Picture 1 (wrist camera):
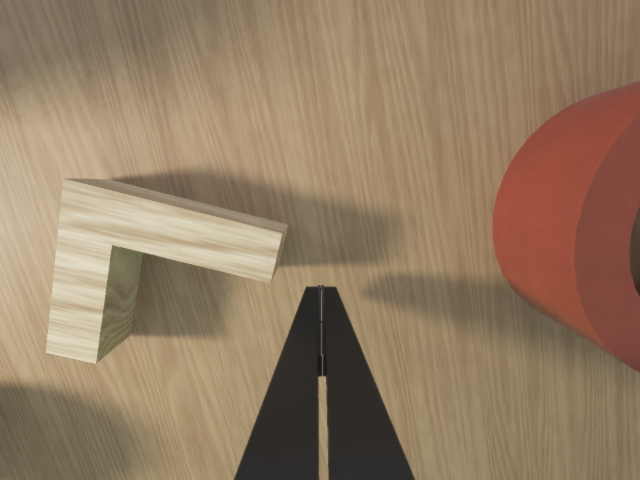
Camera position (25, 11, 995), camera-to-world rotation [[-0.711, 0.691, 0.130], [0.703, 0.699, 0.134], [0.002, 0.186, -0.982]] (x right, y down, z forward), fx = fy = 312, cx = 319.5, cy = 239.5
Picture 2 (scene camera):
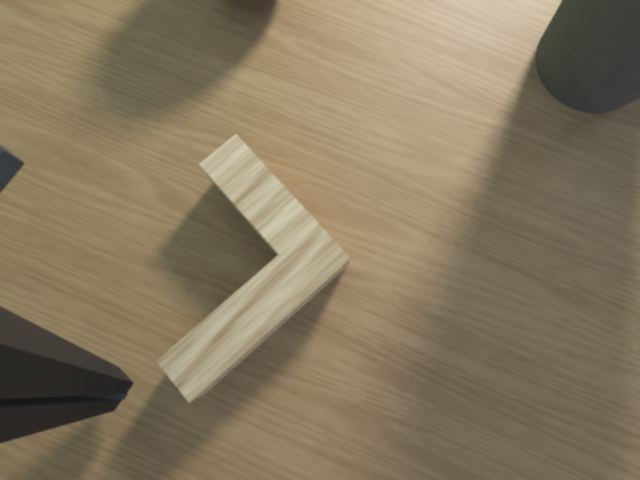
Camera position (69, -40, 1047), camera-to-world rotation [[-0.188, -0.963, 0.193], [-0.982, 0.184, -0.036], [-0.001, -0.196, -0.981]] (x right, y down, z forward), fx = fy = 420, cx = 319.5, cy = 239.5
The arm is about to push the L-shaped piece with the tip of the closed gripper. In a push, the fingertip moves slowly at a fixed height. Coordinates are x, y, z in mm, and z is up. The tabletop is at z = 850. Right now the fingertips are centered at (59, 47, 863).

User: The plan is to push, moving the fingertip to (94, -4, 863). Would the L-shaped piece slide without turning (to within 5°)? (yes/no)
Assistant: yes
